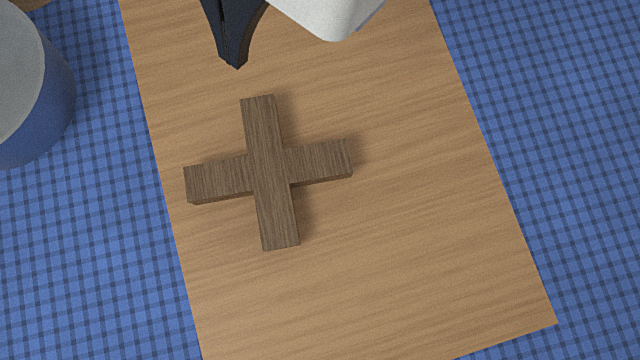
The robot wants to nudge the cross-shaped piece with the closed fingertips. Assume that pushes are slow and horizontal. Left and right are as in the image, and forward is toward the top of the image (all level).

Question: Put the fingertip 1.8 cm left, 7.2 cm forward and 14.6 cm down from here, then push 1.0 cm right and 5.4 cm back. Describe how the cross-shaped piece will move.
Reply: It slides along with almost no turn.
